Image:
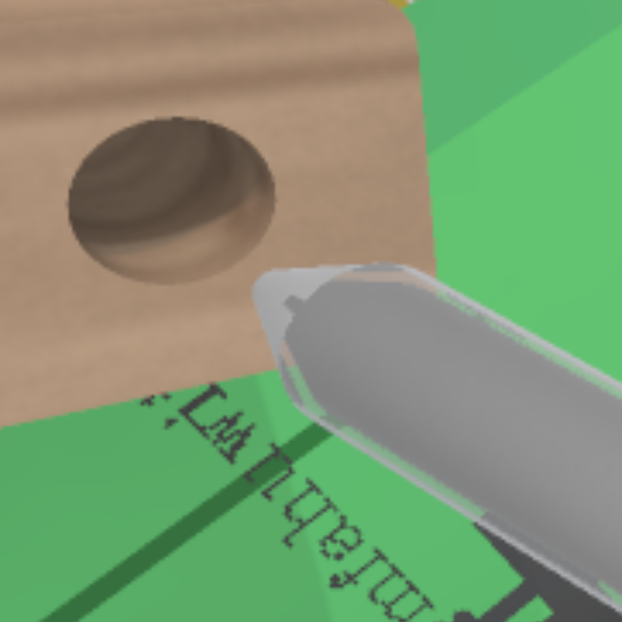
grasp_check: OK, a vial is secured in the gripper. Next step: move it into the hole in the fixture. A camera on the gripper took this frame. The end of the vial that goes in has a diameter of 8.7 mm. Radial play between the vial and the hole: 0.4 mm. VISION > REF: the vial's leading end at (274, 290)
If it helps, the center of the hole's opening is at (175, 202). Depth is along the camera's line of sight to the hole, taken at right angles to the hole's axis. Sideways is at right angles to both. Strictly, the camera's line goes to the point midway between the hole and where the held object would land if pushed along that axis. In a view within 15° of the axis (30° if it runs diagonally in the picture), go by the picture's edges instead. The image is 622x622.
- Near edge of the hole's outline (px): (107, 138)
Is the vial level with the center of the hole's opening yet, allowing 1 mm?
No
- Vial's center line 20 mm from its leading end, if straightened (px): (477, 479)
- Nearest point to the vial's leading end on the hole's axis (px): (275, 295)
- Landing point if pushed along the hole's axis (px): (175, 197)
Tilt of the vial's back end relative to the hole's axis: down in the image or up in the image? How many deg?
Up, 8 deg
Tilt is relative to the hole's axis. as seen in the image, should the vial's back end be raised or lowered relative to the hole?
it should be lowered.
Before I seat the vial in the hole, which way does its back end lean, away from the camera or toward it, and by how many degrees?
Away from the camera, by 2 degrees.
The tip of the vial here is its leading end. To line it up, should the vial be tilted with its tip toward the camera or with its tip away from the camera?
Tilt it 2° with its tip away from the camera.
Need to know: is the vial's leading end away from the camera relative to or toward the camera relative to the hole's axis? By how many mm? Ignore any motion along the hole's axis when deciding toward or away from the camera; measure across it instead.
Toward, 0.3 mm
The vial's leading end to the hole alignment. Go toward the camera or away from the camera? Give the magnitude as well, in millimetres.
Away, 0.3 mm
